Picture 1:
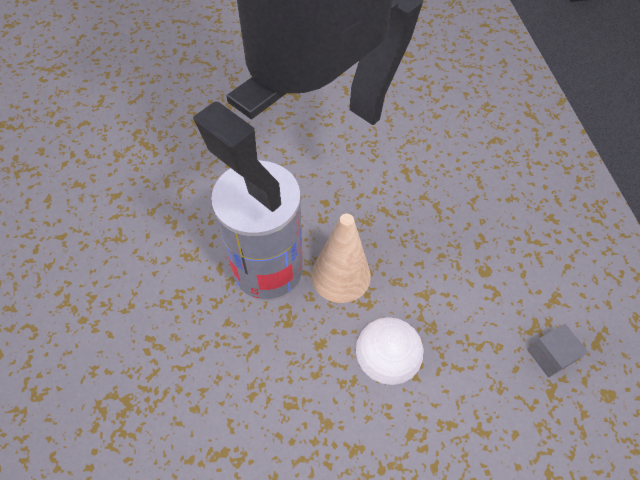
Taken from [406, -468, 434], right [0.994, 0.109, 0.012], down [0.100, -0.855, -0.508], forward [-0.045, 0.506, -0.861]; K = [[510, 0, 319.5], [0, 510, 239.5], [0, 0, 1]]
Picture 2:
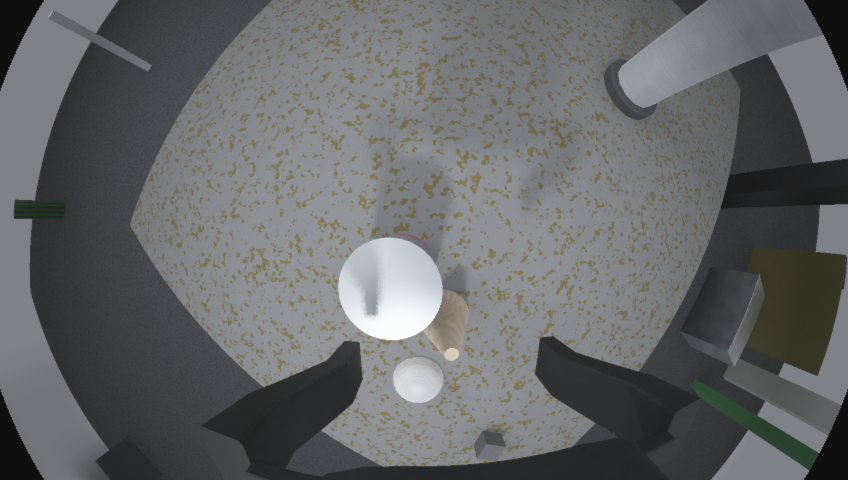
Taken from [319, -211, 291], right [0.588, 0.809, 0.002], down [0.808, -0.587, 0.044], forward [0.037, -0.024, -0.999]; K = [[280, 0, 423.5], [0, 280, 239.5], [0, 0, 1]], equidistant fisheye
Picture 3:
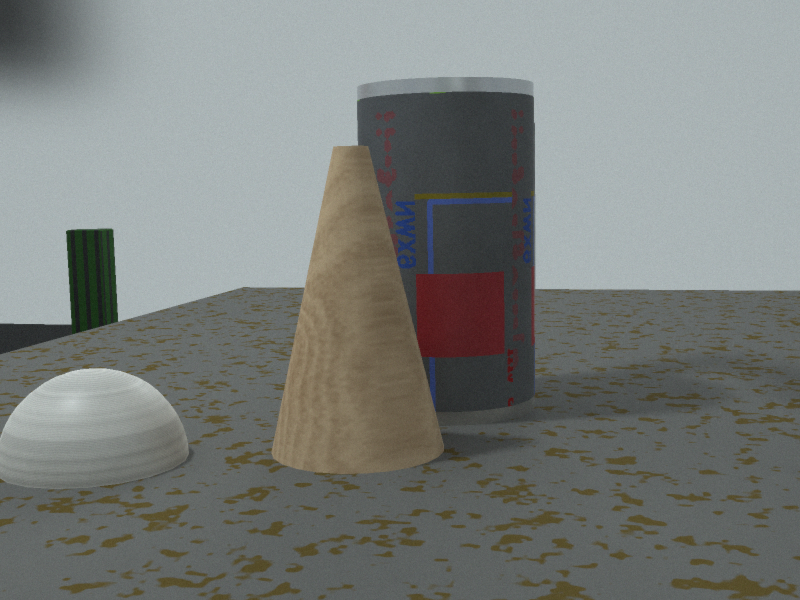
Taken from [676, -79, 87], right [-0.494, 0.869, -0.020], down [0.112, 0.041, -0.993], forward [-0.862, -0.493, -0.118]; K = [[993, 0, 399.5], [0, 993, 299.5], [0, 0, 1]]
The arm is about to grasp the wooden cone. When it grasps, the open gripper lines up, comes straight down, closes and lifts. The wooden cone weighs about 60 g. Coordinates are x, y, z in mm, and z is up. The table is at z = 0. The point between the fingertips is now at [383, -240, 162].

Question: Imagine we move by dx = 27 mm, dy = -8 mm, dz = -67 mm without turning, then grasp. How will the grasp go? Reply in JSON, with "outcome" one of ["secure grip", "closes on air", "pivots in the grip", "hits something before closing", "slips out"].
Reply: {"outcome": "secure grip"}

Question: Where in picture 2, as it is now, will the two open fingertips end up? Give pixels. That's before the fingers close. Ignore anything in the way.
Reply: [394, 353] and [513, 349]

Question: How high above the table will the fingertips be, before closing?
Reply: 95 mm

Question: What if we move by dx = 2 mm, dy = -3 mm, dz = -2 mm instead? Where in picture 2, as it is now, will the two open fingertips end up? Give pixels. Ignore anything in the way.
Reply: [360, 366] and [533, 361]

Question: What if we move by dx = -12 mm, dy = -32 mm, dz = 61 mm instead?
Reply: [251, 439] and [507, 459]

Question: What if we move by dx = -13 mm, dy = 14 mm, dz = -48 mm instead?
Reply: [380, 303] and [518, 301]

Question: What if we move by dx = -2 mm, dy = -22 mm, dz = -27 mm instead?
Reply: [341, 356] and [491, 357]

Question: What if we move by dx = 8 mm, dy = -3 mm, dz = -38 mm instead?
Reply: [378, 347] and [518, 344]

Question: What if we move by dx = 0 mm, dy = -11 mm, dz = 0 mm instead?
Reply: [345, 371] and [520, 369]

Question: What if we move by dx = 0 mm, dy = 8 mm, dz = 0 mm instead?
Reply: [373, 354] and [549, 347]
